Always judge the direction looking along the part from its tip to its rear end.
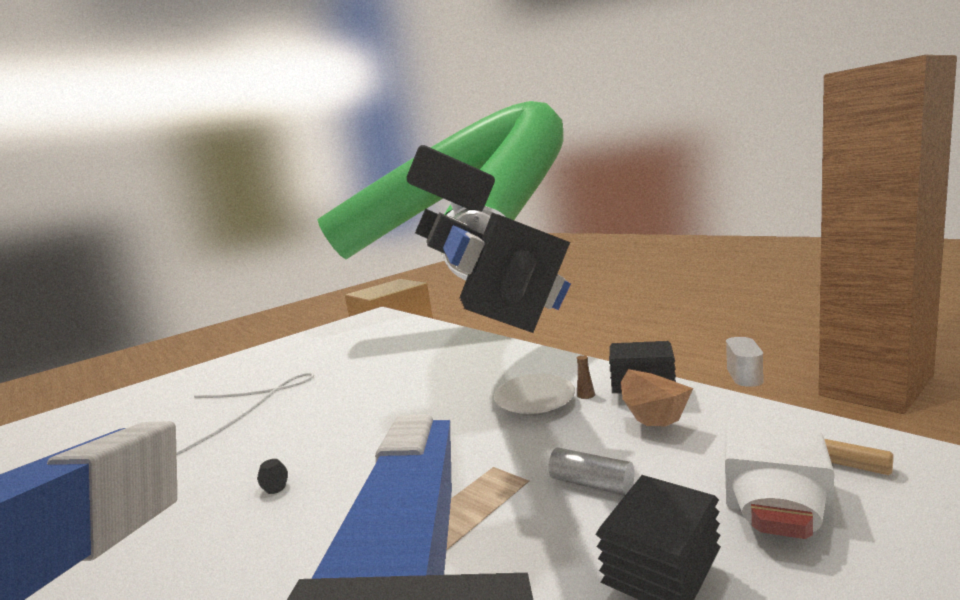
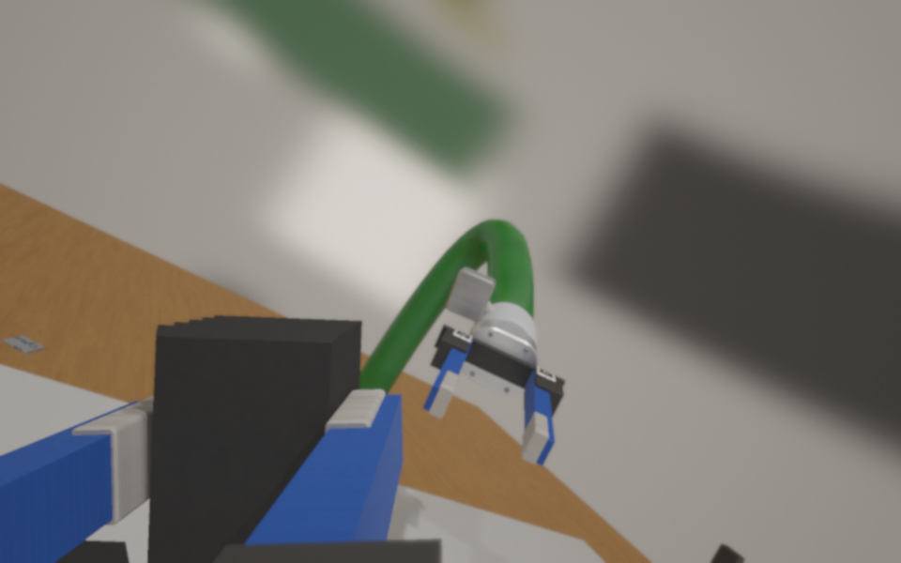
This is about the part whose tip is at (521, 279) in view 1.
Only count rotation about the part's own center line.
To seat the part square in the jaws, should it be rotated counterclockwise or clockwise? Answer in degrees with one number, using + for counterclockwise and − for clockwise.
-4
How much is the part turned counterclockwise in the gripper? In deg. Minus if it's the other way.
+4
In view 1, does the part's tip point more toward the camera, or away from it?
Toward
